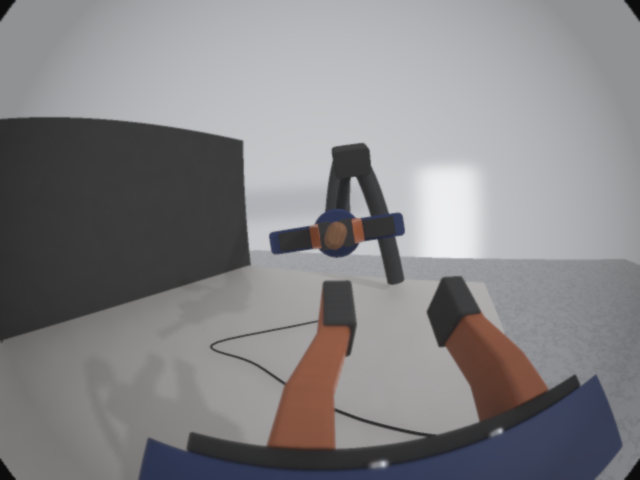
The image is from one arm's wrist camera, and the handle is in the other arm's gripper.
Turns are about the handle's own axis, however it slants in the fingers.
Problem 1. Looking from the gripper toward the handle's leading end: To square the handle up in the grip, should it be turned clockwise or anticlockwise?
Clockwise
